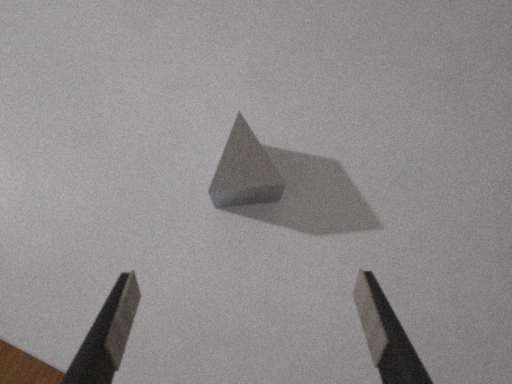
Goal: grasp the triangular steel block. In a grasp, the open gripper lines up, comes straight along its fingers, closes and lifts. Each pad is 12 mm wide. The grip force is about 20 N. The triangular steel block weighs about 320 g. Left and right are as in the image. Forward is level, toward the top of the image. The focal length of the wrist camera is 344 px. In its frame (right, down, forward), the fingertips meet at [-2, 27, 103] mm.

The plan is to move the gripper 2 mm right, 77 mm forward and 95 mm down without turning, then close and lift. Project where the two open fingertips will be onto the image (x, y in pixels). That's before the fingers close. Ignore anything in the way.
[199, 154] and [303, 154]

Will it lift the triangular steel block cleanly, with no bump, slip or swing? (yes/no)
yes
